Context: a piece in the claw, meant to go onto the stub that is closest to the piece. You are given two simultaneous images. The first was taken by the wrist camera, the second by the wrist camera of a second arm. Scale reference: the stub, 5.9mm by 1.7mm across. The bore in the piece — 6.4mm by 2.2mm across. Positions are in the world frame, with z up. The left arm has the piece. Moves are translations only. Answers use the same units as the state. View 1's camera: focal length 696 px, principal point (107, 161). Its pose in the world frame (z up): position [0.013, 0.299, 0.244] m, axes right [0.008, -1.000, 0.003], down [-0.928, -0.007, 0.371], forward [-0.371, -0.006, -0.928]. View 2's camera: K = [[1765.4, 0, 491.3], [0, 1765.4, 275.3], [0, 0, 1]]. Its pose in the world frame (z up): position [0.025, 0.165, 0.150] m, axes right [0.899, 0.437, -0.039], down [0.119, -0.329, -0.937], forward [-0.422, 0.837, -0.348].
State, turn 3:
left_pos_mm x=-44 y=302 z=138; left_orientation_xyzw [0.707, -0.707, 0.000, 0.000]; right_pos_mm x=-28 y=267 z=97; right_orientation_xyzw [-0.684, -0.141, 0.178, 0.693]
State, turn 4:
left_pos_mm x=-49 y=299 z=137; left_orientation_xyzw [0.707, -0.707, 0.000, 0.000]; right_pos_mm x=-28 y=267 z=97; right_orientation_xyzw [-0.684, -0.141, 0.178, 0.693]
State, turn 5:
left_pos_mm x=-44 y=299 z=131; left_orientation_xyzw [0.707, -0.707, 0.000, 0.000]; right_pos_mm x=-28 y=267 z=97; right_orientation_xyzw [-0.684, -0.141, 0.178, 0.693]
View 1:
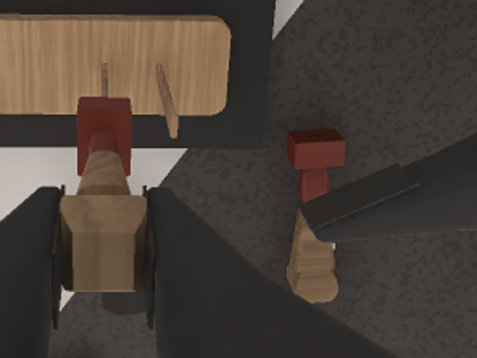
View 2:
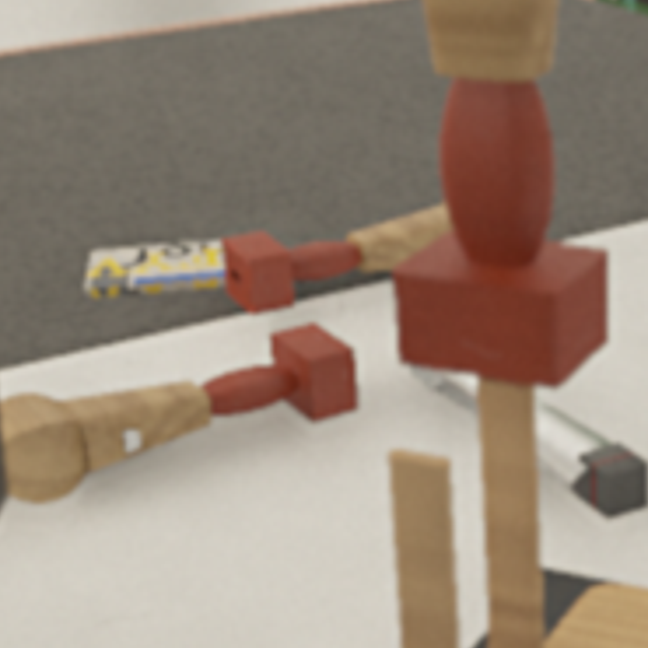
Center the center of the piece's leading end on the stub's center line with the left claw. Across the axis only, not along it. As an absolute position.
x=-44 y=299 z=131
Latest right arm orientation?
[-0.684, -0.141, 0.178, 0.693]
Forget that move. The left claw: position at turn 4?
x=-49 y=299 z=137
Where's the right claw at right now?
x=-28 y=267 z=97
